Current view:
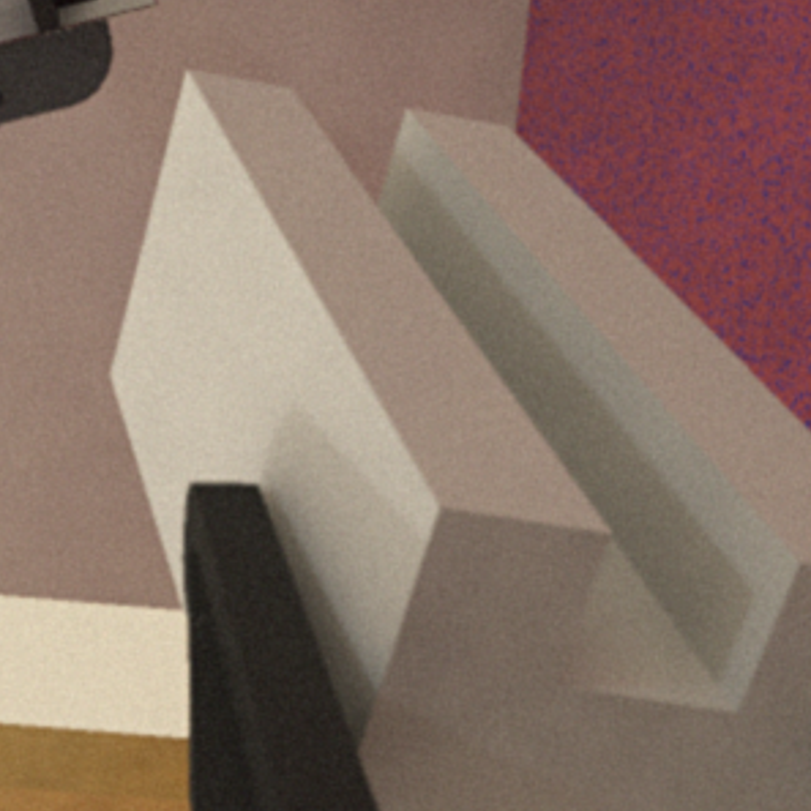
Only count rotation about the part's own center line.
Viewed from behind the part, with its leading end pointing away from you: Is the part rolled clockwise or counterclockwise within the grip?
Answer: Clockwise

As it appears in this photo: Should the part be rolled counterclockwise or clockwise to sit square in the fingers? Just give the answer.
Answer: Counterclockwise

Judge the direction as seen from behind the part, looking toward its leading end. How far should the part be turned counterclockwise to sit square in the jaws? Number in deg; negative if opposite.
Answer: 10

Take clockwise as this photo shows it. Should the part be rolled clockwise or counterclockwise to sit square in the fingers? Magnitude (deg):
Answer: Counterclockwise, 10°
